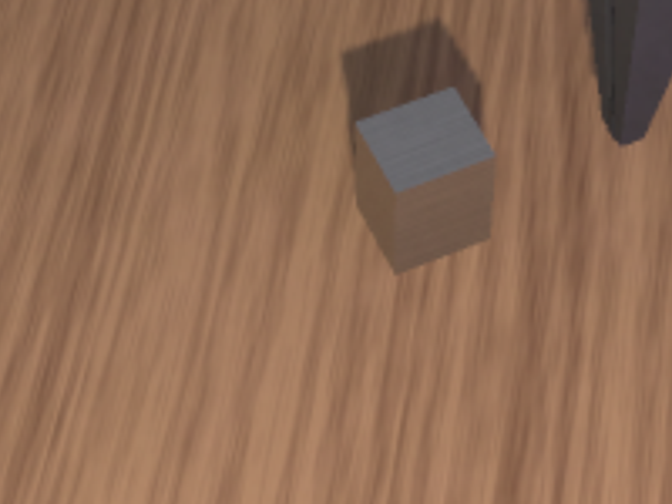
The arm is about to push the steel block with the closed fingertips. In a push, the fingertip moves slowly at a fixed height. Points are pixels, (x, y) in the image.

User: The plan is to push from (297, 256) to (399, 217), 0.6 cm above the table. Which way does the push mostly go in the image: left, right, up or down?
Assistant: right

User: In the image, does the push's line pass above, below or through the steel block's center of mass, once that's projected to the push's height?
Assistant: Through it

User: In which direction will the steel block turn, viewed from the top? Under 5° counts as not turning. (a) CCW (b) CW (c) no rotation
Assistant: c
